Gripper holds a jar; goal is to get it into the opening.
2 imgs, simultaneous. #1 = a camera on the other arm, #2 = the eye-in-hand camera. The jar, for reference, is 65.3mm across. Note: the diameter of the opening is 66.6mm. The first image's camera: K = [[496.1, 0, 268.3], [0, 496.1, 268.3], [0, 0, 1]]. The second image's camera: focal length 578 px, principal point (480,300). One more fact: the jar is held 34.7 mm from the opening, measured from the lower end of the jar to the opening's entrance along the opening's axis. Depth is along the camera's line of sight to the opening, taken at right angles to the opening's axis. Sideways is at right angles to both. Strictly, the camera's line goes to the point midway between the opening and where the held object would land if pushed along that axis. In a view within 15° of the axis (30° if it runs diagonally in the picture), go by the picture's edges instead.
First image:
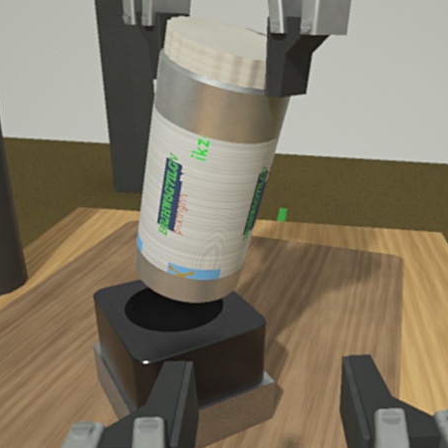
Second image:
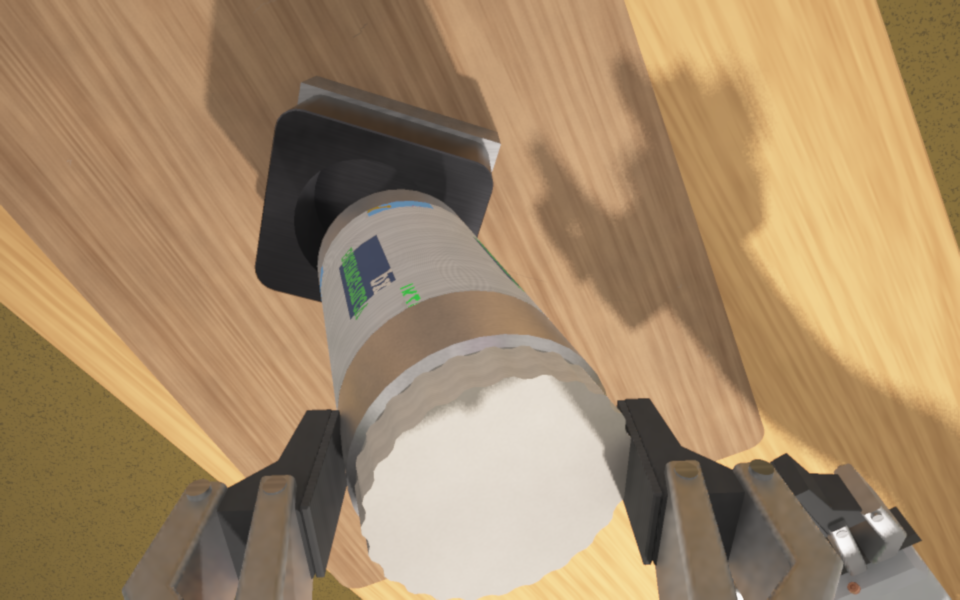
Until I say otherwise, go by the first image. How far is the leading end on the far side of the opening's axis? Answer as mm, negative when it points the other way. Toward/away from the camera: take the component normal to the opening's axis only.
-16.4

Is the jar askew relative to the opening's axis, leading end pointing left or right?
left

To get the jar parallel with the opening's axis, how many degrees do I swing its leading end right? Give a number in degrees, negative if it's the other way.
+11

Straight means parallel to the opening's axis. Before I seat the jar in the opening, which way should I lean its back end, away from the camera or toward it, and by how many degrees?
Away from the camera, by 12 degrees.

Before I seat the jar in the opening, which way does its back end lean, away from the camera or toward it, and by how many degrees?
Toward the camera, by 12 degrees.

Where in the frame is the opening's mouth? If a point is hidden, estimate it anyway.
(174,304)

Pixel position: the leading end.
(187,269)

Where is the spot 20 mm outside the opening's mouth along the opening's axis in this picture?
(173,279)

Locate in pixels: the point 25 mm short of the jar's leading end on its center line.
(194,237)

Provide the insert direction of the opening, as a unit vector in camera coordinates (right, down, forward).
[-0.04, 0.89, 0.45]

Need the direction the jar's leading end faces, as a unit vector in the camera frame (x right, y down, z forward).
[-0.25, 0.78, 0.57]

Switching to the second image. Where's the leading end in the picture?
(397,264)

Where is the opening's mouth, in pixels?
(365,229)

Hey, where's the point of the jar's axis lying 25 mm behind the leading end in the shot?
(408,287)

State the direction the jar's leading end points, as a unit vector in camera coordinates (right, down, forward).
[-0.29, -0.42, 0.86]

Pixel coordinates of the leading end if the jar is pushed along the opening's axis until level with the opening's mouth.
(405,235)

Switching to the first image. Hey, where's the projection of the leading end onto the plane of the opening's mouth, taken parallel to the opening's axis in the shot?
(189,316)
